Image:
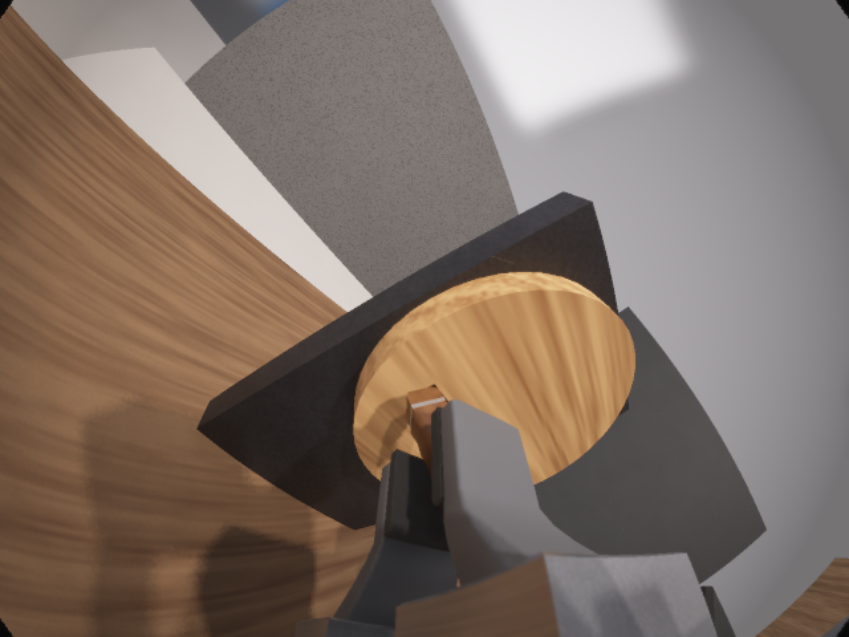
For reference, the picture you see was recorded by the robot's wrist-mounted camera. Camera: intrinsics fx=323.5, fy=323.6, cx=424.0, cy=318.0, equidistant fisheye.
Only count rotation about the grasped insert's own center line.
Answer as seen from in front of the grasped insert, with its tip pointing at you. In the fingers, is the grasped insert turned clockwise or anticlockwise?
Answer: Clockwise
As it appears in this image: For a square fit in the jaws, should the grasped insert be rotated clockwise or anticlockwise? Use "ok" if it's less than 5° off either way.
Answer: Clockwise
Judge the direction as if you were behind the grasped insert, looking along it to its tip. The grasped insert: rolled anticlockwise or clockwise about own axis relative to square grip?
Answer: Anticlockwise
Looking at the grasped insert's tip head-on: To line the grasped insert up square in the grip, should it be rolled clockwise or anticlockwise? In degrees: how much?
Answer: Anticlockwise, 28.8°
